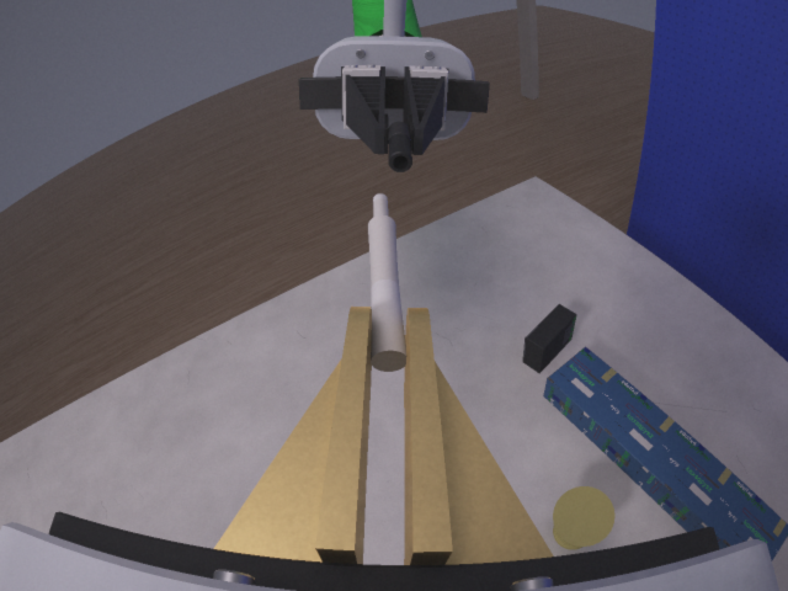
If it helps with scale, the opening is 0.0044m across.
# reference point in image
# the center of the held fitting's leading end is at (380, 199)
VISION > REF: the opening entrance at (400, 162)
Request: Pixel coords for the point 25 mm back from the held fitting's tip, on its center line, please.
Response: (383, 260)
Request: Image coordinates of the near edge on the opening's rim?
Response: (400, 155)
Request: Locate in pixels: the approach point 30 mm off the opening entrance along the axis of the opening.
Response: (403, 222)
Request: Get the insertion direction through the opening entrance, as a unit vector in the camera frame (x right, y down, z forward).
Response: [-0.01, -0.70, 0.72]
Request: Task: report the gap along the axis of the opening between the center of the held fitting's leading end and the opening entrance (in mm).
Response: 11
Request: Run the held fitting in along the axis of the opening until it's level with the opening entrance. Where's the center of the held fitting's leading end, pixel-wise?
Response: (380, 180)
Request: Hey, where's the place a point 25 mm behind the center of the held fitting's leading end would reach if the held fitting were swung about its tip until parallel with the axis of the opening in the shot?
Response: (379, 257)
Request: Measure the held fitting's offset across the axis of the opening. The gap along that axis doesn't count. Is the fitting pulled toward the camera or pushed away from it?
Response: pushed
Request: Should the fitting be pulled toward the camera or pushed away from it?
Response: pulled
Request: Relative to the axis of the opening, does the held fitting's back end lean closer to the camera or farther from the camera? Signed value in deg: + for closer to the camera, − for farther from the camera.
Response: -2.4
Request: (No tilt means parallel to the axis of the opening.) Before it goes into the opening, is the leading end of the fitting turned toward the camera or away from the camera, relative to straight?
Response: toward
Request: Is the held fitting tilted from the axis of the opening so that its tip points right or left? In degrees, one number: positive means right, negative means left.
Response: -2.3
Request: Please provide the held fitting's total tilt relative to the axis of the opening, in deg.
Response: 3.3
